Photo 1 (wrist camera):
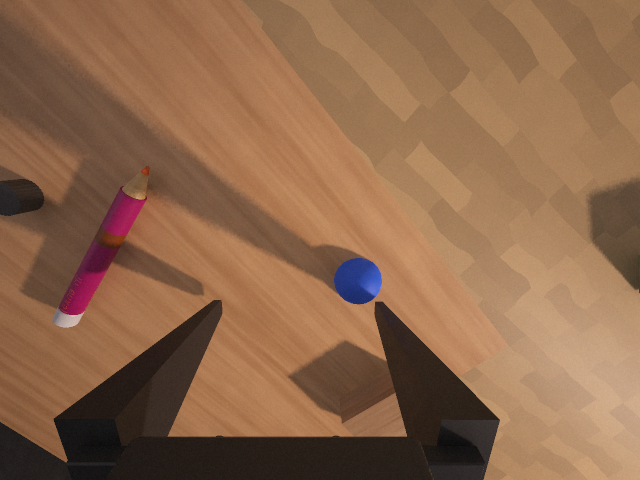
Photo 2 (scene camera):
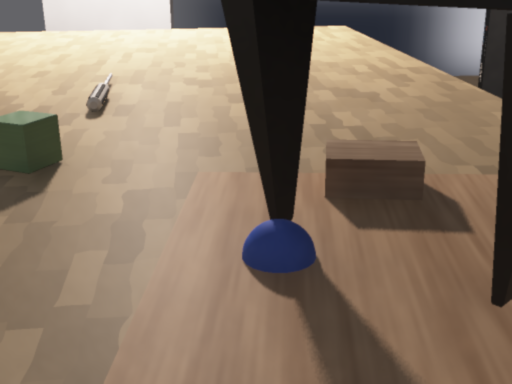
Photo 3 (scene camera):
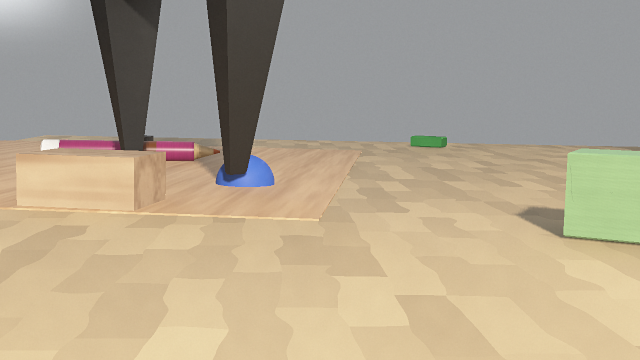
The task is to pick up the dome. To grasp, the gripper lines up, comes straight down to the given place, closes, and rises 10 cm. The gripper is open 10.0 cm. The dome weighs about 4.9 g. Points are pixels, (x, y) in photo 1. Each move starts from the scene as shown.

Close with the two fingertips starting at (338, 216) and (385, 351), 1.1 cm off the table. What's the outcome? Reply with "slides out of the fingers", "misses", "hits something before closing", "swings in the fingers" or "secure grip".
slides out of the fingers

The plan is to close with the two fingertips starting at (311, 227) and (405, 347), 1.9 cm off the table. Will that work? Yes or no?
No
